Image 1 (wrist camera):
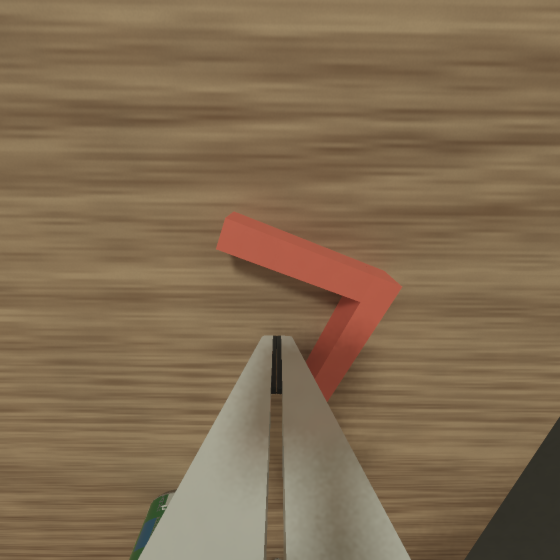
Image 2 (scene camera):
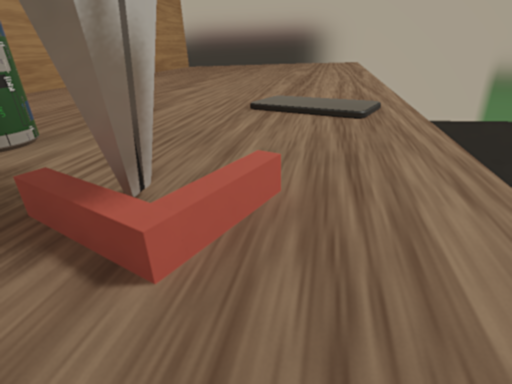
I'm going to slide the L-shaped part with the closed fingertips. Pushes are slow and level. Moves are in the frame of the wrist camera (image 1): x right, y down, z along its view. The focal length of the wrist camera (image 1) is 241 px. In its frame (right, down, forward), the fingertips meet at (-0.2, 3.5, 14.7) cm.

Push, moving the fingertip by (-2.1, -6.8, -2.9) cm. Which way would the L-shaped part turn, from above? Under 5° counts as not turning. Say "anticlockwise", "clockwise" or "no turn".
clockwise

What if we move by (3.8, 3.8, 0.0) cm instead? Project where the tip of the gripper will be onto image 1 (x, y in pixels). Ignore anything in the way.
(339, 399)
